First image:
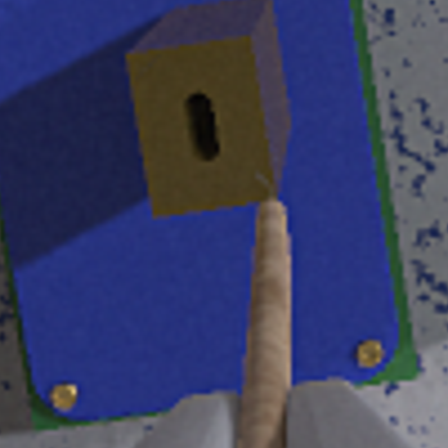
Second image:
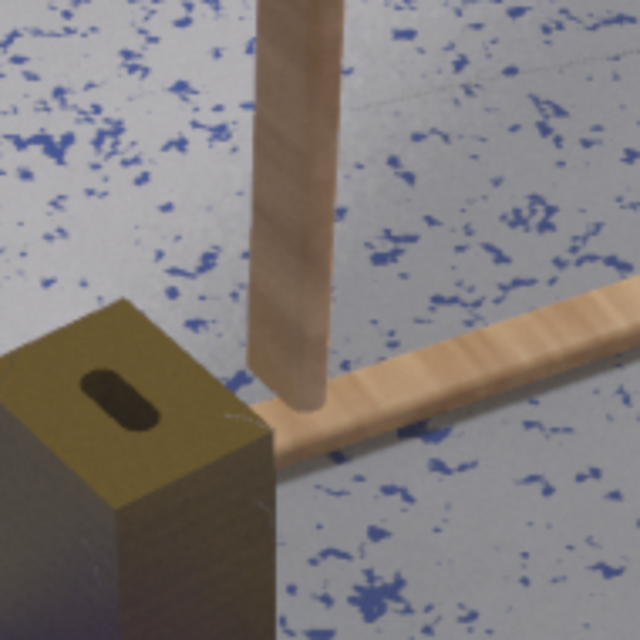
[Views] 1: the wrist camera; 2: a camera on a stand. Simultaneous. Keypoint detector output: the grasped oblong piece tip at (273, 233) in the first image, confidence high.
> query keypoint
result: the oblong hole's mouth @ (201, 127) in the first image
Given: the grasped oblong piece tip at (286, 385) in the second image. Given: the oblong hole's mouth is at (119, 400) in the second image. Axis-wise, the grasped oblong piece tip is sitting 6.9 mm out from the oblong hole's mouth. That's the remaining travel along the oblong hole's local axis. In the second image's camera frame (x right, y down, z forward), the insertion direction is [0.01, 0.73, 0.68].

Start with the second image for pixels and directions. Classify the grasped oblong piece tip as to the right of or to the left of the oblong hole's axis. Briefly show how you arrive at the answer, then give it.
Leading end at (286, 385), oblong hole at (119, 400)
Gap along the axis ≈ 6.9 mm
Pushed straight in, it lands at (286, 446)
Its miss has a component of 165.3 px to the right
Scale that way ≈ 11.72 px/mm
Offset = 165.3 / 11.72 = 14.1 mm
So: Right

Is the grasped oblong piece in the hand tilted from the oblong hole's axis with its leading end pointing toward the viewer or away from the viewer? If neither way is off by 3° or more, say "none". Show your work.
If it were straight, the grasped oblong piece would be seen about 49° from end-on
It's seen about 51° from end-on
Its rear end leans 51 - 49 = 2° away from the viewer, so its leading end points toward the viewer
So: none

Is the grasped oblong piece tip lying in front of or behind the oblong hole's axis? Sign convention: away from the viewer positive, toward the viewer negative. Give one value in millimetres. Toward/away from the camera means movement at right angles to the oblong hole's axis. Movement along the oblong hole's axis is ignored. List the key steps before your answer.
The second image: leading end at (286, 385), oblong hole at (119, 400)
The first image: leading end at (273, 233), oblong hole at (201, 127)
Let g be the gap along the axis, d the offset away from the second image's camera, and s the offset to the right in the second image
s ≈ 14.1 mm
In the second image it looks 0.7 mm out along the axis: 0.75 g + 0.66 d - 0.02 s = 0.7
In the first image it looks 7.9 mm out along the axis: 0.24 g - 0.97 d = 7.9
Solving: g = 7.0 mm, d = -6.4 mm
So: -6.4

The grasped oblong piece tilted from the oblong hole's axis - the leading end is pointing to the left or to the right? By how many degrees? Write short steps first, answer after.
Leading end at (286, 385)
30 mm back along its center line: (297, 90)
If it were straight, that would be at (284, 96)
The difference has a component of 13.2 px to the right
At about 12.71 px/mm, that's 13.2 / 12.71 = 1.0 mm
Its rear end leans asin(1.0 / 30) = 2° that way, so its leading end points to the left
So: 2° left

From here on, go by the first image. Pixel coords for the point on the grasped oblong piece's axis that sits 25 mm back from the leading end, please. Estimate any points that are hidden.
(271, 303)

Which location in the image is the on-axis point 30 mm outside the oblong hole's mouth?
(171, 188)

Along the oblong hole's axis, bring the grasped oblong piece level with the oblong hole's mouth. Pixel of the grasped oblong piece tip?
(276, 218)

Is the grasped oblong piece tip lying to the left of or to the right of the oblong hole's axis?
Right

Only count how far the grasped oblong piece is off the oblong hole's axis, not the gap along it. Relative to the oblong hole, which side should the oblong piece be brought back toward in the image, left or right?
Left
